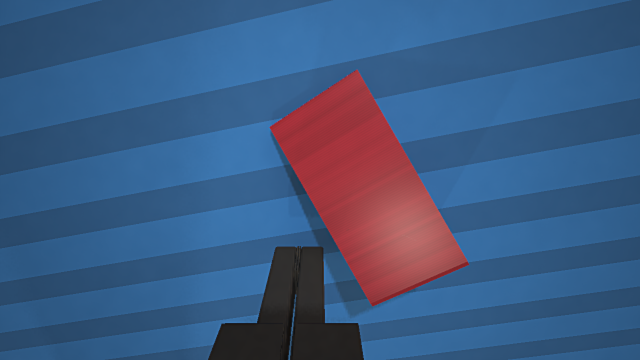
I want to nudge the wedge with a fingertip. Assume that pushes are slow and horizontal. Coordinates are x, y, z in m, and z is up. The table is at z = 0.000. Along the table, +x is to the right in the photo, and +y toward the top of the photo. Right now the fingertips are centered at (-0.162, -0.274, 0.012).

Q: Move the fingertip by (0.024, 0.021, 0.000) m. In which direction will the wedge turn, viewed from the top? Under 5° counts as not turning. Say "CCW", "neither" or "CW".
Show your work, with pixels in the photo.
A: The push goes from (299, 257) to (350, 220).
In the photo, it goes mostly right.
The center of mass is at (375, 206).
The push's line passes through the center of mass.
Pushing right, through the center of mass, slides it with almost no turn.
Answer: neither

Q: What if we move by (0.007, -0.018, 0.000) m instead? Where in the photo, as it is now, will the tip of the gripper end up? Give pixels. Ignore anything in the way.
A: (313, 284)
